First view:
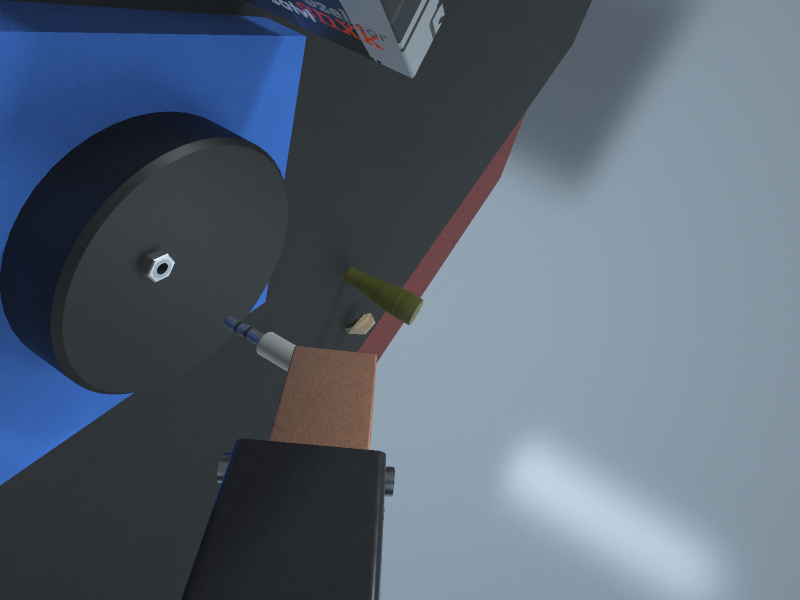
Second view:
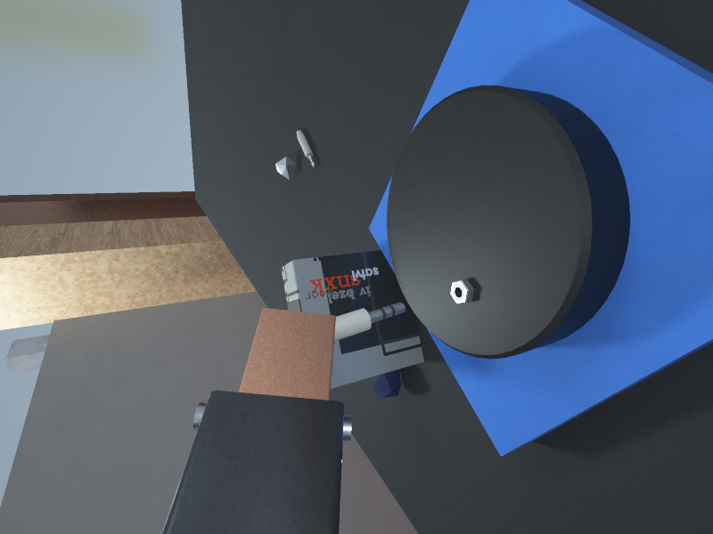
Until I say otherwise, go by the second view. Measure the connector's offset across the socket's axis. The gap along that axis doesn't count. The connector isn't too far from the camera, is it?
No, it isn't.

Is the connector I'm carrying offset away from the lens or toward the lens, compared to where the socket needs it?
It's offset toward the lens.

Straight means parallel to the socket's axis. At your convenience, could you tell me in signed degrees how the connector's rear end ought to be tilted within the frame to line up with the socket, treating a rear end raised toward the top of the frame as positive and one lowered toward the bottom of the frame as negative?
+5.8°

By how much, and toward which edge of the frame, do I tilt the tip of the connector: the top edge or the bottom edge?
5.8° toward the bottom edge

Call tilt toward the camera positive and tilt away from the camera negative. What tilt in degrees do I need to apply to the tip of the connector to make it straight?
-4.1°

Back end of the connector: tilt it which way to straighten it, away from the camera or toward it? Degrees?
Toward the camera, 4.1°

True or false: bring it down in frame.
False

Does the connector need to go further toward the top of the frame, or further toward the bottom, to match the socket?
Further toward the top
